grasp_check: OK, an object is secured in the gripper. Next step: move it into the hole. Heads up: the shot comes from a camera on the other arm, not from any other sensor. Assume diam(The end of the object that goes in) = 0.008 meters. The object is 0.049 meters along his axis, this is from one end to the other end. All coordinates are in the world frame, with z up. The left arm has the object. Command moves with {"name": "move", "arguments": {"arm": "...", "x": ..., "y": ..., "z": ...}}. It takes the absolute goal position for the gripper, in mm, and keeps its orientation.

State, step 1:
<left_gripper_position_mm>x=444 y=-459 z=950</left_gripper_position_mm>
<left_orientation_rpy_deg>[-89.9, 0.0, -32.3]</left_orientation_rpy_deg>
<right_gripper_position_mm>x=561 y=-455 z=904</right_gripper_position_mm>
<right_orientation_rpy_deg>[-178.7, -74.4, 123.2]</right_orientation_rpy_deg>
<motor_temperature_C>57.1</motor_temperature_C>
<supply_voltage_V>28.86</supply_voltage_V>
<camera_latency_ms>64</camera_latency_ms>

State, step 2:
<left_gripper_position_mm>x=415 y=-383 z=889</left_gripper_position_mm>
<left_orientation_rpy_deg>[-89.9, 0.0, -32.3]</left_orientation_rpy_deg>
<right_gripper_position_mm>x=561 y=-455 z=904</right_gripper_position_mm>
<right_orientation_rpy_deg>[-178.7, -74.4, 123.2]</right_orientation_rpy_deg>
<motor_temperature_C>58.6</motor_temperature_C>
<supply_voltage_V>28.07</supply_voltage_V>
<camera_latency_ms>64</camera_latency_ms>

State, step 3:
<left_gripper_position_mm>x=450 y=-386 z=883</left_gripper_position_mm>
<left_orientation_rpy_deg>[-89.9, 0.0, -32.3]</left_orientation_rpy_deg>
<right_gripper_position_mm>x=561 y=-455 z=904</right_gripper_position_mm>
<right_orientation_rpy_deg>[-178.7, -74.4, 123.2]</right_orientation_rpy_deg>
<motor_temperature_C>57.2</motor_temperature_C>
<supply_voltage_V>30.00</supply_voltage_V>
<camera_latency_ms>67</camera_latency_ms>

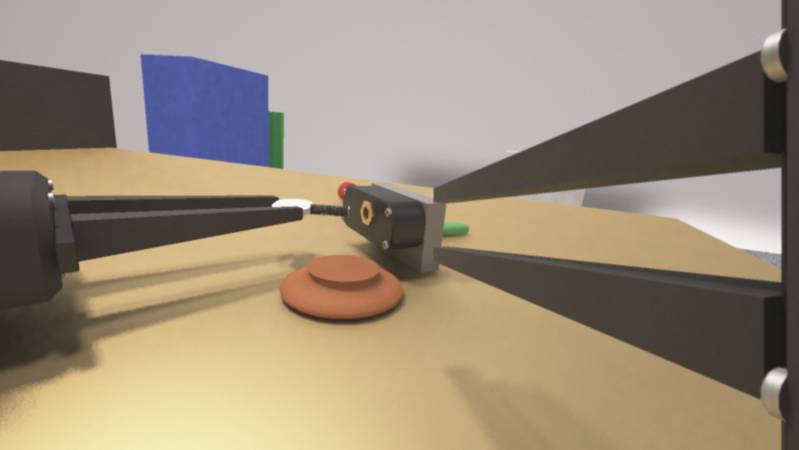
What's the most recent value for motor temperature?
57.2 C
